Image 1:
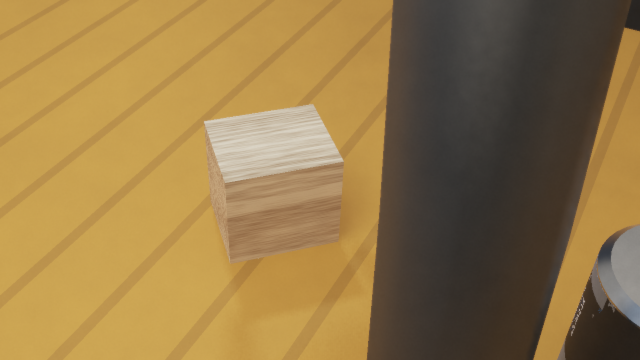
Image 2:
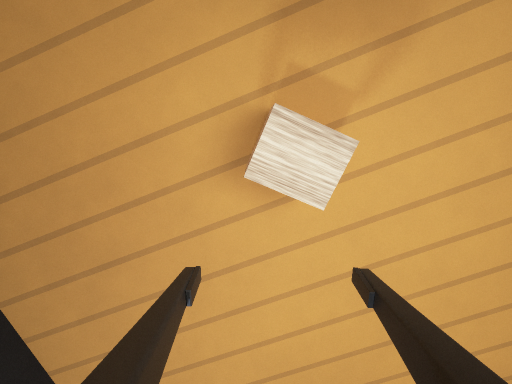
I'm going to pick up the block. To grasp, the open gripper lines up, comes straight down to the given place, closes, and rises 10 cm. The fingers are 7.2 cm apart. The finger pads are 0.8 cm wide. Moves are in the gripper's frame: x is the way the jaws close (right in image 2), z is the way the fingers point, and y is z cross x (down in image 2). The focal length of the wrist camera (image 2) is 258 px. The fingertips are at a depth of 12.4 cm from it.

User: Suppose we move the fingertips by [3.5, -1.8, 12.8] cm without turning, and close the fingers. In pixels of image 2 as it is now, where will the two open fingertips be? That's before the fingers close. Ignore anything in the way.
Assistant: [265, 180] and [341, 181]

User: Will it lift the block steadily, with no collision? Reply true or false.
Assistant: false

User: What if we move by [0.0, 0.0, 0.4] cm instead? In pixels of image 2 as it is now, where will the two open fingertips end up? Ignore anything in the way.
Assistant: [202, 268] and [349, 270]

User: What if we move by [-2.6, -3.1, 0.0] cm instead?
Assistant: [140, 211] and [300, 212]

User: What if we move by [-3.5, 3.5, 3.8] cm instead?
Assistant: [161, 288] and [272, 289]

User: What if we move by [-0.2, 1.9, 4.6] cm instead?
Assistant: [214, 260] and [321, 261]

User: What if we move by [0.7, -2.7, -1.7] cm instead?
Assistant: [207, 234] and [392, 236]

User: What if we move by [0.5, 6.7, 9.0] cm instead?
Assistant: [231, 284] and [313, 285]

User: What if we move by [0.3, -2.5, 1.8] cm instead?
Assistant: [211, 211] and [350, 212]

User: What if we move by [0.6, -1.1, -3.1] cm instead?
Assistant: [199, 293] and [403, 294]
